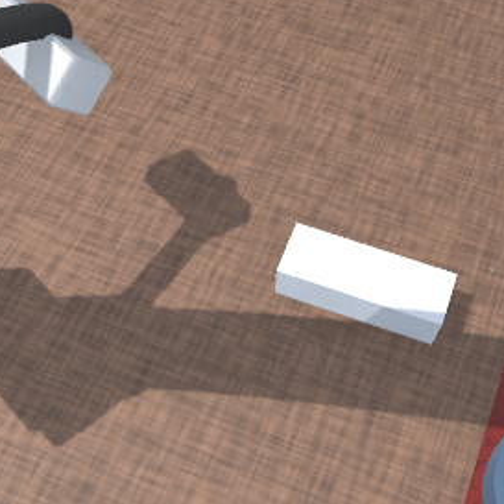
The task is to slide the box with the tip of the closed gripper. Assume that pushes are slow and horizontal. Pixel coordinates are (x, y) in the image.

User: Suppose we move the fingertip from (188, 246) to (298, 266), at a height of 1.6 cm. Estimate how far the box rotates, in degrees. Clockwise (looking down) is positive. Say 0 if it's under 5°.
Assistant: 0
